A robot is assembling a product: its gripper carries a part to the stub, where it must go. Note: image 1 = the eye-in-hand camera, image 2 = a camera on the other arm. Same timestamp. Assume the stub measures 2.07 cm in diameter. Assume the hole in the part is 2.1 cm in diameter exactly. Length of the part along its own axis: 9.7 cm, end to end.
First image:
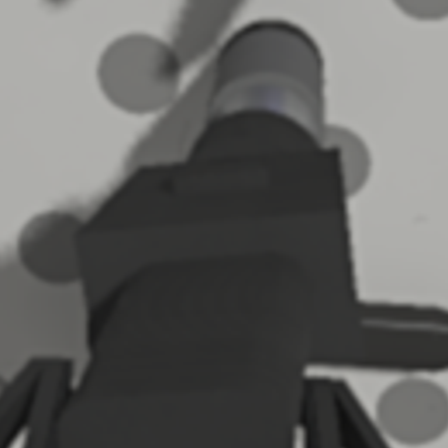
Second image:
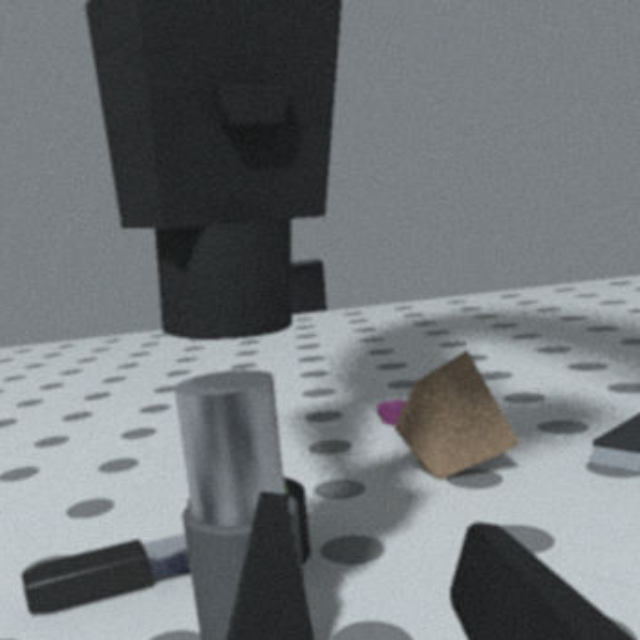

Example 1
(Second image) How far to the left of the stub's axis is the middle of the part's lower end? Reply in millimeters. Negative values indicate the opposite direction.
-2.0
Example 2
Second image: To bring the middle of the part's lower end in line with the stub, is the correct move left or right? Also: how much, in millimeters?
Left, 2.0 mm
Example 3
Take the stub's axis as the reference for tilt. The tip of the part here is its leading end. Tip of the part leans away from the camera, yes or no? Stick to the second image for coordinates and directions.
Yes
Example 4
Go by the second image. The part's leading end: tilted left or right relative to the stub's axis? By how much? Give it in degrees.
Left, 4°
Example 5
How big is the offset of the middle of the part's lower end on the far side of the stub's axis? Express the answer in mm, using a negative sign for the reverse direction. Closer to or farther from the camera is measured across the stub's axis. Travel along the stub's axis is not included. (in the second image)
-4.5
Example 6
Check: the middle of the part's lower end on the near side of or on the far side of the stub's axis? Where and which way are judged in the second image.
Near side
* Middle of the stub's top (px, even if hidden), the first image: (260, 179)
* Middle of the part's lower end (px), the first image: (256, 177)
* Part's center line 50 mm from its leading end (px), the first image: (224, 282)
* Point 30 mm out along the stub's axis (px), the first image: (255, 244)
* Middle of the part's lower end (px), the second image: (227, 327)
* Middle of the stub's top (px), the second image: (223, 381)
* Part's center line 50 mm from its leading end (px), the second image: (214, 34)
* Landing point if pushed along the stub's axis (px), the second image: (234, 385)
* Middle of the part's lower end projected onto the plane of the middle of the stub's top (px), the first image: (259, 154)
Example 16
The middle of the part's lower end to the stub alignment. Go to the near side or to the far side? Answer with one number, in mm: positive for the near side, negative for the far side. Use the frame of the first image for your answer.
-4.9
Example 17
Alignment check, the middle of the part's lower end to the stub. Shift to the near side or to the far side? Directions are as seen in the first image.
Far side
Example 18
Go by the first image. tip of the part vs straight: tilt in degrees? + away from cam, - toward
+3°
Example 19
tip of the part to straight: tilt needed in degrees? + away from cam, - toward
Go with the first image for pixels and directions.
-3°
